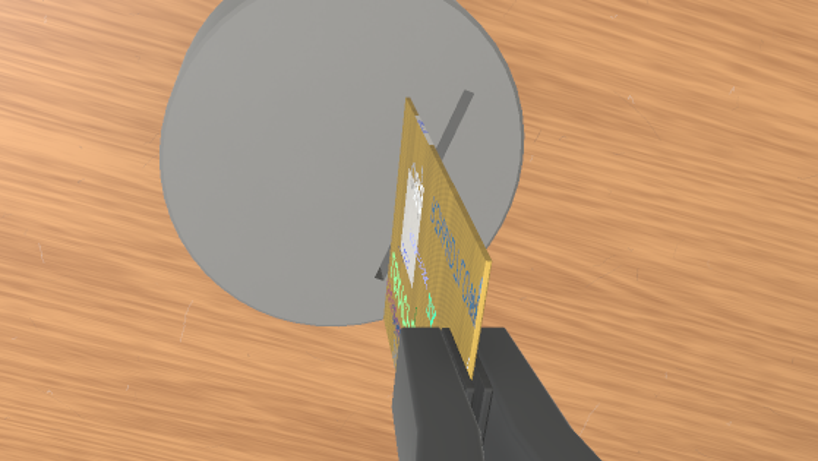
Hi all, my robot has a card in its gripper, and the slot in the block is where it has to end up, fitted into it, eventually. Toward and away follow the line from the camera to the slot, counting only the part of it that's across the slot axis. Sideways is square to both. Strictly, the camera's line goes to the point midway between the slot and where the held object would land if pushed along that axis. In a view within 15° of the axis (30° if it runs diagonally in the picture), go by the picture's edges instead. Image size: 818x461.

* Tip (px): (395, 215)
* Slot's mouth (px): (421, 191)
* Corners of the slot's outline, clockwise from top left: (464, 89), (474, 93), (383, 281), (374, 277)
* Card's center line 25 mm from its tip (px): (409, 259)
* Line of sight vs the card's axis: 23 deg
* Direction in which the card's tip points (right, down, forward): [0.03, -0.54, 0.84]
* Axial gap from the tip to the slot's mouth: 3.6 cm
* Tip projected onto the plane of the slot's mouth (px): (379, 164)
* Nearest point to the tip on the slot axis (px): (443, 244)
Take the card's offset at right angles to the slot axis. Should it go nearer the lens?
No
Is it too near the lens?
Yes
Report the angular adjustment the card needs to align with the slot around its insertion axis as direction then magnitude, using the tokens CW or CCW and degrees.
CW 19
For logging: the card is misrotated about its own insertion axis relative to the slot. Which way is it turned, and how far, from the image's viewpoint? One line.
counterclockwise 19 degrees
